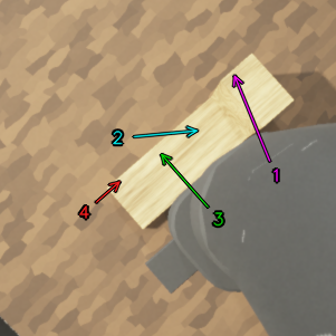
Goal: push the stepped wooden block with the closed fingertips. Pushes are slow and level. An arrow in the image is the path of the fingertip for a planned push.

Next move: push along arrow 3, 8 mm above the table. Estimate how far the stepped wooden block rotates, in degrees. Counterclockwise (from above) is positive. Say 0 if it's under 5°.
-34
